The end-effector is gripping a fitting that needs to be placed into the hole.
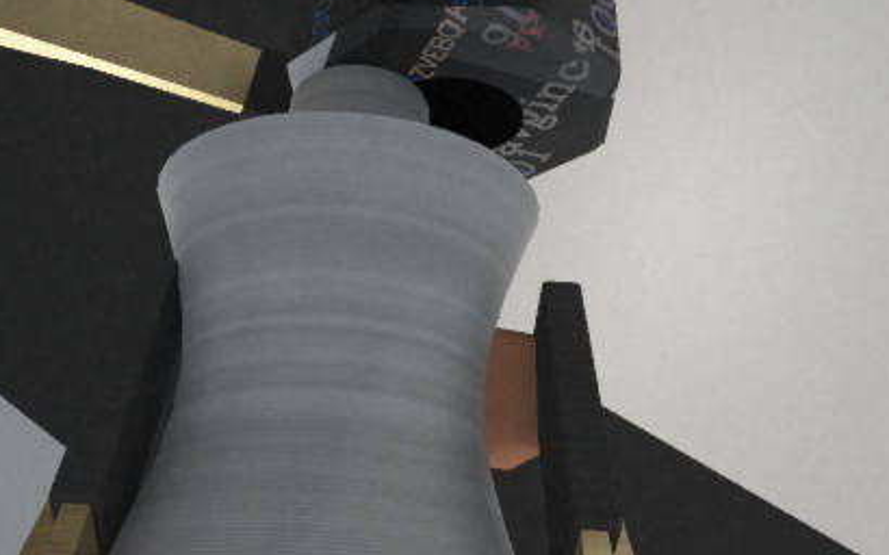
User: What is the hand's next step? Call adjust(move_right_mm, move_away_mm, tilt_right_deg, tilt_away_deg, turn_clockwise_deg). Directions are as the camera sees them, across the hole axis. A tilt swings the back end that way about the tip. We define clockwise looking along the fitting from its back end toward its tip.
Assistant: adjust(14.4, 3.3, 0, 0, 0)
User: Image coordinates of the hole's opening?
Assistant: (450, 118)
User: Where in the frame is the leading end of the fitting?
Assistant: (360, 102)
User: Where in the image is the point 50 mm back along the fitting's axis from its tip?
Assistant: (329, 434)
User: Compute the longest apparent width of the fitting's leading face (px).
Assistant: 129 px
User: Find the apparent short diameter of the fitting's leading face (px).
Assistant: 70 px
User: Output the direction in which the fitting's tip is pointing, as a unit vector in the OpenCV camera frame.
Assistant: [0.03, -0.81, 0.58]
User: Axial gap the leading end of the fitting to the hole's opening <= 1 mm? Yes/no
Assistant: Yes
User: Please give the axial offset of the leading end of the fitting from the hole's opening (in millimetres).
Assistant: 0.2 mm
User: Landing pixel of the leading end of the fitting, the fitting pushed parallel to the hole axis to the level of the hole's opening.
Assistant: (360, 101)
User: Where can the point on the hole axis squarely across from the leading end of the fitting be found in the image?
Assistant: (450, 119)
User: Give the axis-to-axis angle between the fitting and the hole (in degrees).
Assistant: 0°
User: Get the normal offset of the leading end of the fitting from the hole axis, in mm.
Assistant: 14.7 mm
